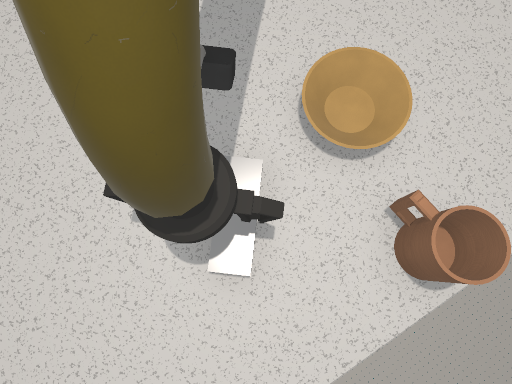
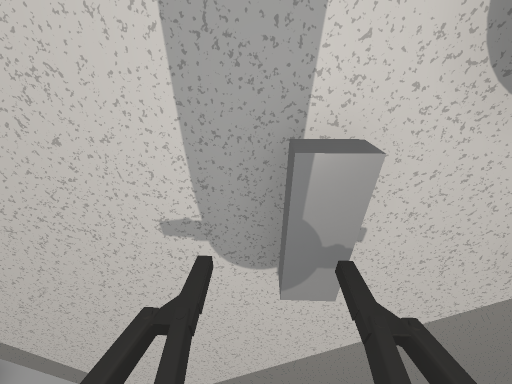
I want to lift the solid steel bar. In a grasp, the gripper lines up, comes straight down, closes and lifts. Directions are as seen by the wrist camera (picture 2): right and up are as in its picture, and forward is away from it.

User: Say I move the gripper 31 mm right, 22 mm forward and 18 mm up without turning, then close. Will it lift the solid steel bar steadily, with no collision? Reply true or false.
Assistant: true

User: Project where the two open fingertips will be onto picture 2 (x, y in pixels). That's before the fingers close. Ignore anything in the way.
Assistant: (262, 226) and (367, 229)
